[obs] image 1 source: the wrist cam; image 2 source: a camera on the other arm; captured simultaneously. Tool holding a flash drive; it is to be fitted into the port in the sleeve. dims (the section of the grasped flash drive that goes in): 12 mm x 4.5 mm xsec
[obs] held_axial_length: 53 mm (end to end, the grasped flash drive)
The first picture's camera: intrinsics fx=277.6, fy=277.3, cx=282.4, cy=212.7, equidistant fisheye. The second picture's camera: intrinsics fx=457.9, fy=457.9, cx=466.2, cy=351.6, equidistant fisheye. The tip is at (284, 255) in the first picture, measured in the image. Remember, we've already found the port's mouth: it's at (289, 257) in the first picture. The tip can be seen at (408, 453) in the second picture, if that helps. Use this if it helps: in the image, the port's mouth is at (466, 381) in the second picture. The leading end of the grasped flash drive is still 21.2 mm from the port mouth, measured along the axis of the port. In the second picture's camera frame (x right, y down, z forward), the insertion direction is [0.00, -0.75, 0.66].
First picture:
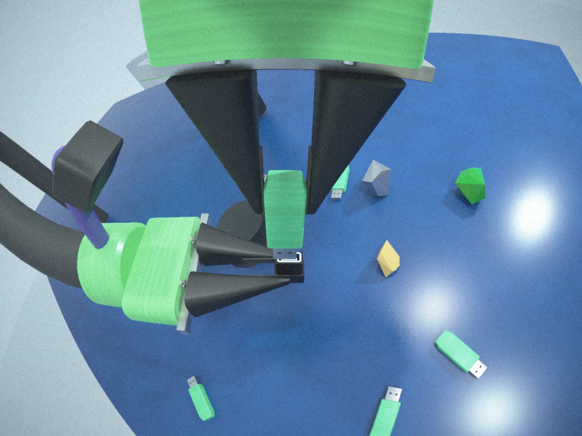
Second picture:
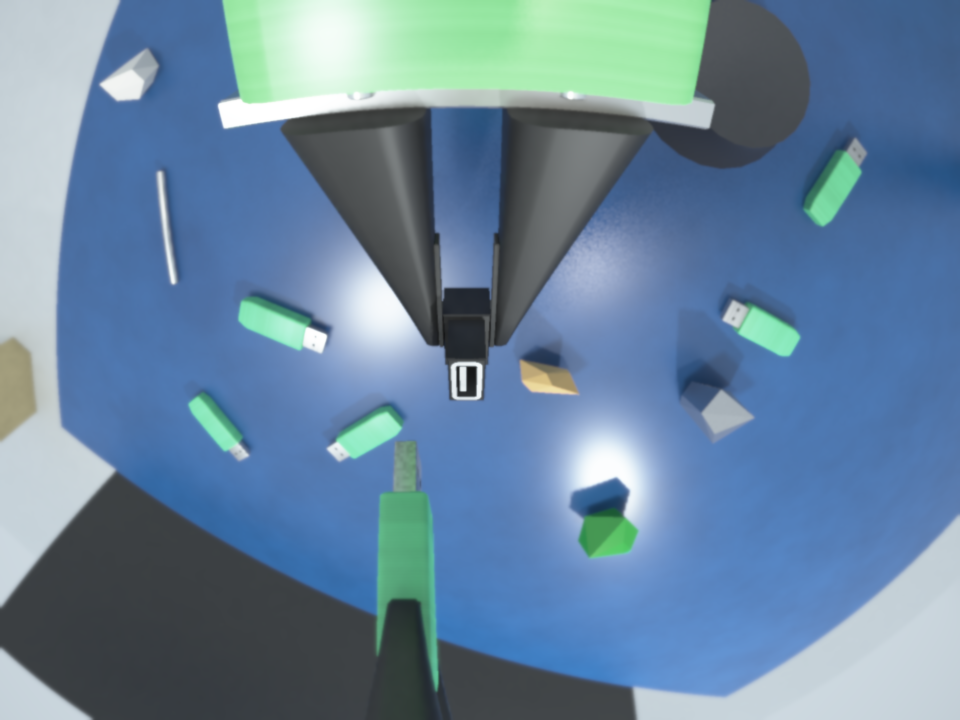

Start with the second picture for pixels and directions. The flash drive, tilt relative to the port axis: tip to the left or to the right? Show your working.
Tip at (408, 453)
30 mm back along its center line: (408, 594)
If it were straight, that would be at (399, 593)
The difference has a component of 8.8 px to the right
At about 5.44 px/mm, that's 8.8 / 5.44 = 1.6 mm
Its back end leans asin(1.6 / 30) = 3° that way, so its tip points to the left
=> Left
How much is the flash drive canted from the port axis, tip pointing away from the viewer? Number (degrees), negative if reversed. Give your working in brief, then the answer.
If it were straight, the flash drive would be seen about 62° from end-on
It's seen about 63° from end-on
Its back end leans 63 - 62 = 1° away from the viewer, so its tip points toward the viewer
=> -1
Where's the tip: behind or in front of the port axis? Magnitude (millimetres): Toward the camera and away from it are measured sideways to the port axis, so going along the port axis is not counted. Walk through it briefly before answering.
The second picture: tip at (408, 453), port at (466, 381)
The first picture: tip at (284, 255), port at (289, 257)
Let g be the gap along the axis, d the offset away from the second picture's camera, and s the offset to the right in the second picture
s ≈ -12.4 mm
In the second picture it looks 15.3 mm out along the axis: 0.79 g + 0.61 d + 0.04 s = 15.3
In the first picture it looks -2.4 mm across the axis (right is positive): 1.0 d + 0.07 s = -2.4
Solving: g = 21.2 mm, d = -1.5 mm
=> 1.5 mm in front
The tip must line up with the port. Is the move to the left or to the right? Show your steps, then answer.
Tip at (408, 453), port at (466, 381)
Gap along the axis ≈ 21.2 mm
Pushed straight in, it lands at (415, 375)
Its miss has a component of 51.8 px to the left
Scale that way ≈ 4.16 px/mm
Offset = 51.8 / 4.16 = 12.5 mm
=> Right
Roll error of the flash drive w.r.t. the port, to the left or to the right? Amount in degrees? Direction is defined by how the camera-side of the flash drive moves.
0 degrees
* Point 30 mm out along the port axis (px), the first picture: (289, 226)
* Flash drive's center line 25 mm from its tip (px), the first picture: (284, 224)
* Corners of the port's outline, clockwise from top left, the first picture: (278, 253), (299, 253), (299, 260), (278, 260)
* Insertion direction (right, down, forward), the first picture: [0.02, 0.66, 0.75]
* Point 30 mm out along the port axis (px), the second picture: (466, 497)
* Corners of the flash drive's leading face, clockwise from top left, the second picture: (394, 440), (416, 439), (421, 465), (401, 466)
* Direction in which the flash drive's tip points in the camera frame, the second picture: [-0.05, -0.76, 0.64]
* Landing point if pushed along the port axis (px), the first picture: (285, 274)
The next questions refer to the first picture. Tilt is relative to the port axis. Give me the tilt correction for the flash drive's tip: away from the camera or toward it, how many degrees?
Away from the camera, 3°
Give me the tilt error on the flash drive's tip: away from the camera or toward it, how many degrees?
Toward the camera, 3°
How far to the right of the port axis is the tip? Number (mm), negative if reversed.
-2.6
